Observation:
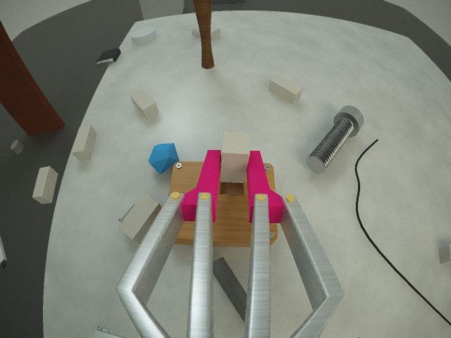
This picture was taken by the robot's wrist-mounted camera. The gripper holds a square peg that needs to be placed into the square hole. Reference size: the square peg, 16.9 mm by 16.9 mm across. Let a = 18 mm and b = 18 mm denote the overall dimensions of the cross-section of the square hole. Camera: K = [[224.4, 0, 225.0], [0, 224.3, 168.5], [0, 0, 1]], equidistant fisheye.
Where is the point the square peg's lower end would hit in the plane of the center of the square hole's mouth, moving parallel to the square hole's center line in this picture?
[231, 180]
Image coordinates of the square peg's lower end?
[231, 172]
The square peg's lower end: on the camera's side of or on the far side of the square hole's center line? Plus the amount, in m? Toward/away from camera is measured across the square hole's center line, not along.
far side, 0.0031 m
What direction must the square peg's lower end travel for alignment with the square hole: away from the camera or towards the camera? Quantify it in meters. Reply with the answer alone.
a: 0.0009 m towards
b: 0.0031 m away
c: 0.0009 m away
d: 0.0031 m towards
d
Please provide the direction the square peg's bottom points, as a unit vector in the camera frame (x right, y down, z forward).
[-0.04, 0.53, 0.85]
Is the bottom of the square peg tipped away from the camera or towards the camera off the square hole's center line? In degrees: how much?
towards, 1 degree
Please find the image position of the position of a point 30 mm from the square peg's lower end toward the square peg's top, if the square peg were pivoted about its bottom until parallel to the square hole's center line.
[232, 149]
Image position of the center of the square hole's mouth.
[231, 183]
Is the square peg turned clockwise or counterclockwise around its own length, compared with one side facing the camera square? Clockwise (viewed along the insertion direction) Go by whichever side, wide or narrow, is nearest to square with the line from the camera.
counterclockwise
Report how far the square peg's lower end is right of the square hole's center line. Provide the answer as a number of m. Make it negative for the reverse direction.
0.0001
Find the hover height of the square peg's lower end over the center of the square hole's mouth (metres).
0.0119 m
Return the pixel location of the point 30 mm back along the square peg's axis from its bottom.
[235, 148]
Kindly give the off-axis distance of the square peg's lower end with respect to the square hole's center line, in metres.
0.0031 m
